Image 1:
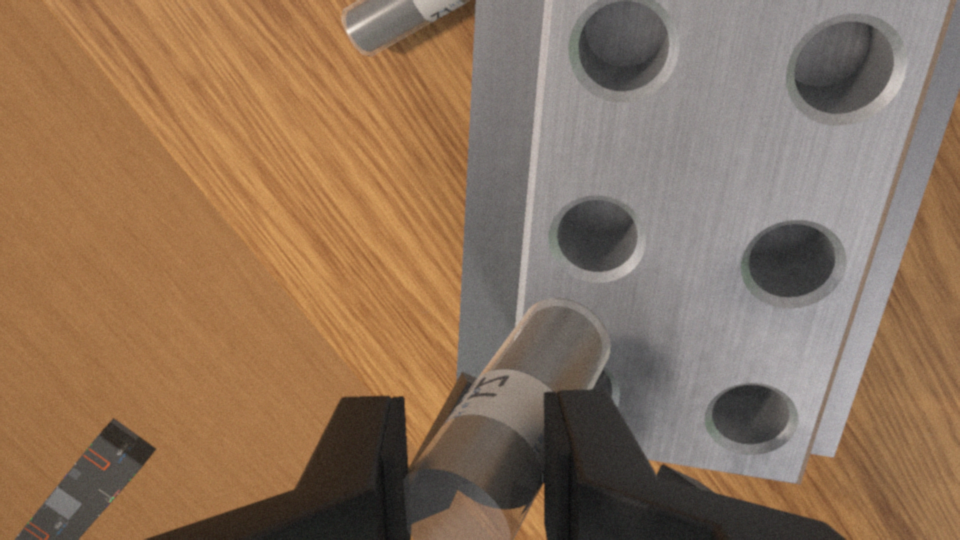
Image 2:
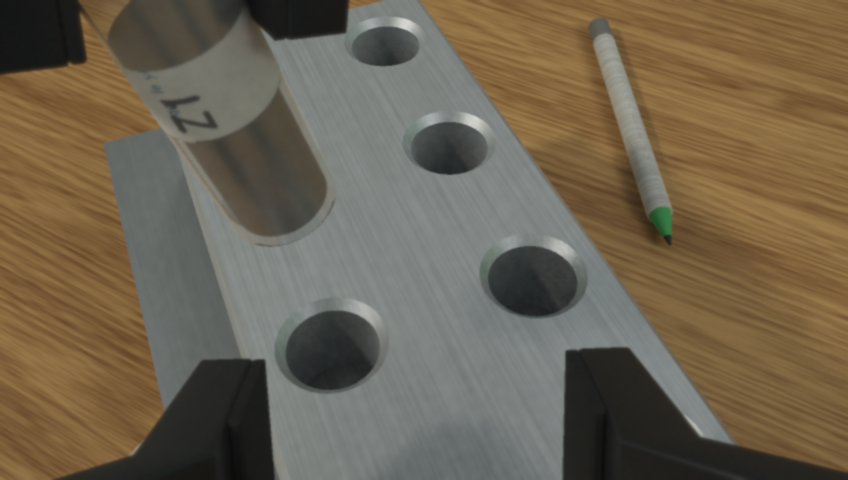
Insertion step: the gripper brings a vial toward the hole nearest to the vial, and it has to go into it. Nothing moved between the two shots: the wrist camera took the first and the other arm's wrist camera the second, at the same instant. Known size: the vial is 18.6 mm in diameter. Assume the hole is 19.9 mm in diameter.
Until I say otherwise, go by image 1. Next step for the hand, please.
Swing the vial's rear end 13 degrees right, pivoting on its tip. Shift the vial 3.6 mm right and 0.5 mm toward the camera. Then slide it straight in.
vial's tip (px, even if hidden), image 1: (566, 336)
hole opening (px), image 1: (596, 240)
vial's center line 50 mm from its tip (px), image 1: (462, 502)
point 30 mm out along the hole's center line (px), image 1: (589, 301)
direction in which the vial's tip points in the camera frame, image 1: [0.40, -0.44, 0.81]
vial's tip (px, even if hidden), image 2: (285, 203)
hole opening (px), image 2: (331, 343)
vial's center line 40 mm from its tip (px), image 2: (175, 21)
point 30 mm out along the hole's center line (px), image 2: (315, 250)
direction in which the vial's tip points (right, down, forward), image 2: [0.23, 0.57, 0.79]
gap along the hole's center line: 44.5 mm
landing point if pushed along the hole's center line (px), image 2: (315, 350)
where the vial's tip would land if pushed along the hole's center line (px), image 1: (581, 240)
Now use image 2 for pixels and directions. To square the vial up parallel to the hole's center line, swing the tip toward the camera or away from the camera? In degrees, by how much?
toward, 3 degrees
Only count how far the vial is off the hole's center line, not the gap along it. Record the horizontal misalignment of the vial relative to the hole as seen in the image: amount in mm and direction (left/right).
3.5 mm left
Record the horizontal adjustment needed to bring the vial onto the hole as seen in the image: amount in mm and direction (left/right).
3.5 mm right
